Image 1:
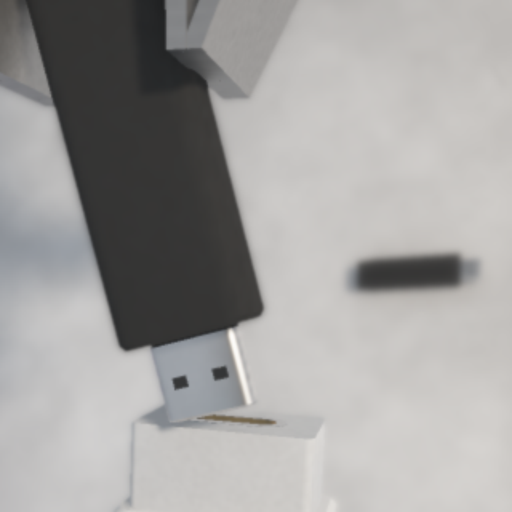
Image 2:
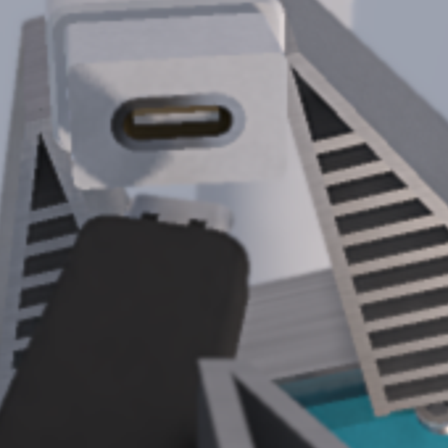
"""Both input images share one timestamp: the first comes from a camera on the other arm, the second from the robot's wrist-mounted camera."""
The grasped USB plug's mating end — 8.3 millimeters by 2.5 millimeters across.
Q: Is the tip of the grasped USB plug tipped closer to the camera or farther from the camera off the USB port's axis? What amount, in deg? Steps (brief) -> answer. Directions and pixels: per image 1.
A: If it were straight, the grasped USB plug would be seen about 79° from end-on
It's seen about 83° from end-on
Its back end leans 83 - 79 = 4° farther from the camera, so its tip points closer to the camera
=> closer, 4°
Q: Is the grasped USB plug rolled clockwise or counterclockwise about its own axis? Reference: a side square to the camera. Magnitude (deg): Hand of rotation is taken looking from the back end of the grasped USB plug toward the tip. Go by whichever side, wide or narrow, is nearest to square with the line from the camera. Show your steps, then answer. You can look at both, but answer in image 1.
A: Across its tip, its midline runs from [170, 422] to [259, 403]
Square to the camera, that would run from [168, 424] to [259, 400]
So it's rolled about 18° clockwise
=> clockwise, 18°
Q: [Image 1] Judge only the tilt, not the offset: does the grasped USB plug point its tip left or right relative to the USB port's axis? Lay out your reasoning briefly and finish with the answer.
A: Tip at [213, 412]
30 mm back along its center line: [124, 71]
If it were straight, that would be at [227, 50]
The difference has a component of 104.2 px left
At about 12.01 px/mm, that's 104.2 / 12.01 = 8.7 mm
Its back end leans asin(8.7 / 30) = 17° that way, so its tip points right
=> right
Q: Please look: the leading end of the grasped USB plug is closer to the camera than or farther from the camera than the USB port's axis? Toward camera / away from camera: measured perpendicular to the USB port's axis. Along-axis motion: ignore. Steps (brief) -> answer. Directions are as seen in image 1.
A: Image 1: tip at [213, 412], USB port at [231, 419]
Image 2: tip at [181, 210], USB port at [178, 122]
Let g be the gap along the axis, d the offset away from image 1's camera, and s the offset to the right in image 1
s ≈ -1.6 mm
In image 1 it looks 0.5 mm out along the axis: 0.98 g + 0.19 d = 0.5
In image 2 it looks 6.7 mm out along the axis: 0.47 g - 0.88 d - 0.02 s = 6.7
Solving: g = 1.8 mm, d = -6.6 mm
=> closer
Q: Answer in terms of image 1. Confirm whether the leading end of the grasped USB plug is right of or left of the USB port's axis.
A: left
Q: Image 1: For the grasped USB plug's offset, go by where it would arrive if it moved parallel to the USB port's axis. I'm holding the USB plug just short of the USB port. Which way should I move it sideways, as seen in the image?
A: Right.
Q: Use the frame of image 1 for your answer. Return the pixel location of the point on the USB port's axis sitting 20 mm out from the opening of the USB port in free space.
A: [240, 206]
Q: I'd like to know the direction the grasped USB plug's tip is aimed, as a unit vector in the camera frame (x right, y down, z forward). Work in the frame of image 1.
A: [0.25, 0.97, 0.05]
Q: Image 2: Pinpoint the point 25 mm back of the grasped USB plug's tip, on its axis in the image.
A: [107, 433]
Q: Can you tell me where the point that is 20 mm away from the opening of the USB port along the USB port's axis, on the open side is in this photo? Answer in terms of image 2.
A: [215, 271]
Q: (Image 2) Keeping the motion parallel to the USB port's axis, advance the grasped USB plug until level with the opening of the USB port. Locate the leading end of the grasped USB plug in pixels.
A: [178, 198]
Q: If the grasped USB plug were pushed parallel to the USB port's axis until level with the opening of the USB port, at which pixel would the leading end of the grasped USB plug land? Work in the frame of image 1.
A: [213, 433]
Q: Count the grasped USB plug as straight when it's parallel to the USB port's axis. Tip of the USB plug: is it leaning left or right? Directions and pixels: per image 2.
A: Right.
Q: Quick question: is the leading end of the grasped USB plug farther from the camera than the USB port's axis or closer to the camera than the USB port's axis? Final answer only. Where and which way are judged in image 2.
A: farther
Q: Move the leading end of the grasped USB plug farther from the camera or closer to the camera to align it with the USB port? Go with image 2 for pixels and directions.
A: closer
